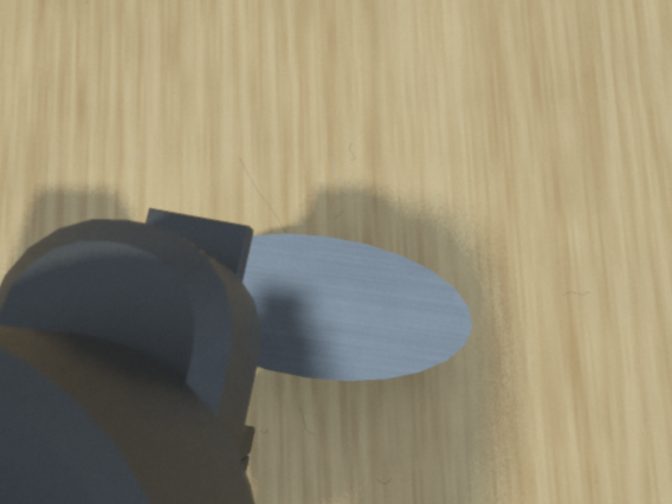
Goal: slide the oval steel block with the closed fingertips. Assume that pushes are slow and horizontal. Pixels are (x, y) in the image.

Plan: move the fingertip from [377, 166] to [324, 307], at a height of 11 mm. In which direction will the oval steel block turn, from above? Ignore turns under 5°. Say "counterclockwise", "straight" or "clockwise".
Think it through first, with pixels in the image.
In the image, it goes mostly down.
The center of mass is at [322, 310].
The push's line passes through the center of mass.
Pushing down, through the center of mass, slides it with almost no turn.
Answer: straight
